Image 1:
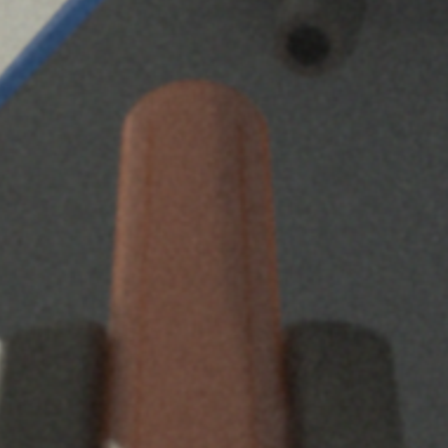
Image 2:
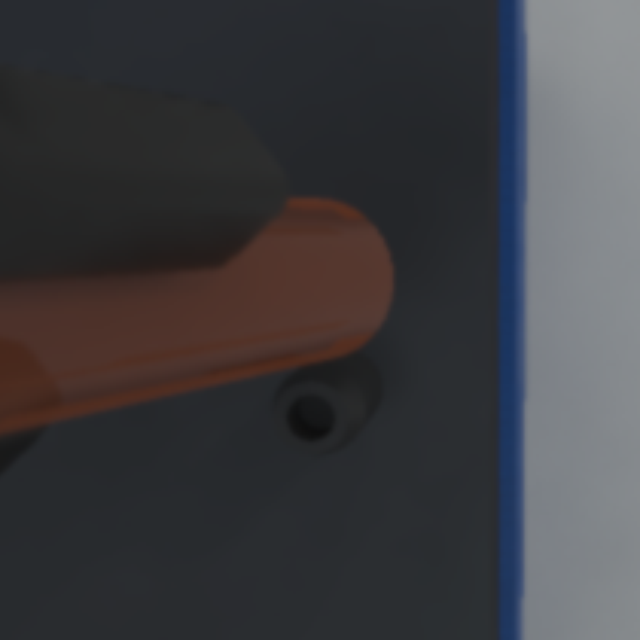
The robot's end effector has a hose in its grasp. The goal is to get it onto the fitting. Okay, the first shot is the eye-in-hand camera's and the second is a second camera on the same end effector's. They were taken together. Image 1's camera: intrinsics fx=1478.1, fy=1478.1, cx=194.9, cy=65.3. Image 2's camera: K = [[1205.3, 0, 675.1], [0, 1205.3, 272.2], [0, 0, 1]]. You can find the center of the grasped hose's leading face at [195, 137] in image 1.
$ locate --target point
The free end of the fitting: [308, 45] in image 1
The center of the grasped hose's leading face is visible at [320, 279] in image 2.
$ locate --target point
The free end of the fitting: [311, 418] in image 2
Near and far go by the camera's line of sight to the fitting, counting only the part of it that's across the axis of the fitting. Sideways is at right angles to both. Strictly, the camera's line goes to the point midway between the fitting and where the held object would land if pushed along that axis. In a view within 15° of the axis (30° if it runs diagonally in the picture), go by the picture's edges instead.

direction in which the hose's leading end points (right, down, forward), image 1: [0.00, -0.57, 0.82]
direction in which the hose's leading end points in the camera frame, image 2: [0.19, -0.04, 0.98]
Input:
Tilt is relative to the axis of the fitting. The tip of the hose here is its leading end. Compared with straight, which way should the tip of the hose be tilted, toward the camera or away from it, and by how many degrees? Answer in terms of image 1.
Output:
Away from the camera, 8°
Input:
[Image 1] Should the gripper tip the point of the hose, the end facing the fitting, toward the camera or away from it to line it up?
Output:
Away from it
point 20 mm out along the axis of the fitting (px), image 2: [248, 478]
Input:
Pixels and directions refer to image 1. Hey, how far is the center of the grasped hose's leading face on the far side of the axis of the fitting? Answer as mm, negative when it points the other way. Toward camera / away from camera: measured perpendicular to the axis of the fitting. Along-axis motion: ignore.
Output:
10
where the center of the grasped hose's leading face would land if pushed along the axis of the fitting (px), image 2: [329, 275]
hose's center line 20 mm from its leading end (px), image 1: [195, 306]
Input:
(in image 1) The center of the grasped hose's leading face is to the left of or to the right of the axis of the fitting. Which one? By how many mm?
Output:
left, 6 mm
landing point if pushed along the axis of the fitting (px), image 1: [204, 118]
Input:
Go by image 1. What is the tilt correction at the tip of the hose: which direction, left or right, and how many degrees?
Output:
Right, 15°
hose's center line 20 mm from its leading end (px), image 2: [158, 293]
